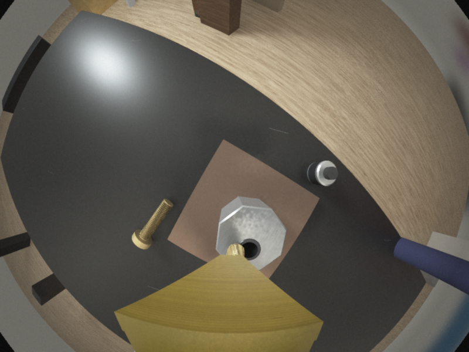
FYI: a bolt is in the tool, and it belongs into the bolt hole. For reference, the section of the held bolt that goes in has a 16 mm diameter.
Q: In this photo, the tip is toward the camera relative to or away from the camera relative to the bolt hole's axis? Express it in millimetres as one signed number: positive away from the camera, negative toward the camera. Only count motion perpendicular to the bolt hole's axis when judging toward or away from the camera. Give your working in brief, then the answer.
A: Tip at [235, 250], bolt hole at [248, 250]
Gap along the axis ≈ 1.8 mm
Pushed straight in, it lands at [235, 250]
Its miss has a component of 2.5 px toward the camera
Scale that way ≈ 0.94 px/mm
Offset = 2.5 / 0.94 = 2.7 mm
Final answer: -2.7

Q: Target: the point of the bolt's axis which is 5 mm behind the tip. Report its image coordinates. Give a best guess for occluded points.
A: [235, 253]

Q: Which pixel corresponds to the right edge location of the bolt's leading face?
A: [243, 249]

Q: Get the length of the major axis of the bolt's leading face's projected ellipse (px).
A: 16

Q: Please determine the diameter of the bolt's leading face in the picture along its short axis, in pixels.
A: 14

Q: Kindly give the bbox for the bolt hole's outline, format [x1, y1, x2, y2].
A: [240, 242, 257, 258]

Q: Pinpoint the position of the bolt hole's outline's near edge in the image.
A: [247, 242]

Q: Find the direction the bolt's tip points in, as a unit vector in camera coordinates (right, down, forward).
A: [0.05, 0.02, 1.00]

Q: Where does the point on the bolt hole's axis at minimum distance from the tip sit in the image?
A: [249, 251]

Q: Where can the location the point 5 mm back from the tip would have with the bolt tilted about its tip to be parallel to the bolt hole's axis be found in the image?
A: [236, 253]
